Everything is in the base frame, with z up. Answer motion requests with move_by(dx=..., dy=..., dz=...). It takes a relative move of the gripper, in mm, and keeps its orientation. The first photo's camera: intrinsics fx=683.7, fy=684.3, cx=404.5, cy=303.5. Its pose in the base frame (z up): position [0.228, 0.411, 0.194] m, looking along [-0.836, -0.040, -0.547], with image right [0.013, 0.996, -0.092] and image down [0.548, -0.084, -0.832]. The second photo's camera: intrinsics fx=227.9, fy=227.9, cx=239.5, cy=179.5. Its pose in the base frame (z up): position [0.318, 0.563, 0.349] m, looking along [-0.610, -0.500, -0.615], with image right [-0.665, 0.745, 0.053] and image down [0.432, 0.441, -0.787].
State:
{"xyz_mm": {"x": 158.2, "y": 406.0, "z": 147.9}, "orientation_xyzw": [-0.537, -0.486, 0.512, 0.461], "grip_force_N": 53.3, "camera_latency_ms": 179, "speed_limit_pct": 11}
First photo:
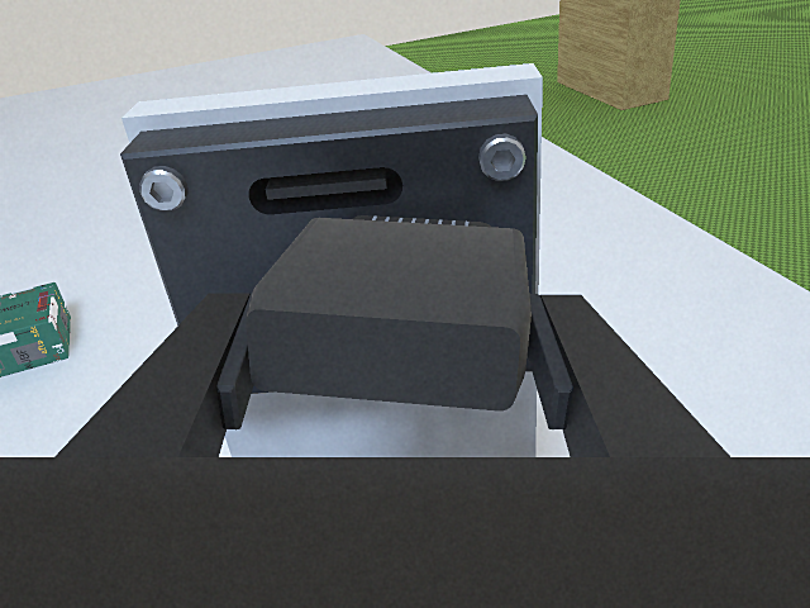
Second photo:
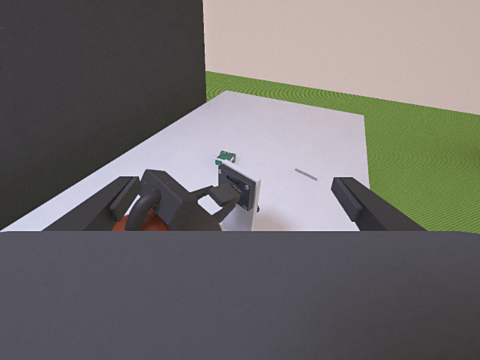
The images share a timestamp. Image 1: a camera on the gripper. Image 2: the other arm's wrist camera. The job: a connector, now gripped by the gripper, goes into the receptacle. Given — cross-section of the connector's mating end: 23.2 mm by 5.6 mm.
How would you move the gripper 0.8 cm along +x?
move_by(dx=8.0, dy=0.0, dz=0.0)
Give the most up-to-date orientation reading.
[-0.537, -0.486, 0.512, 0.461]
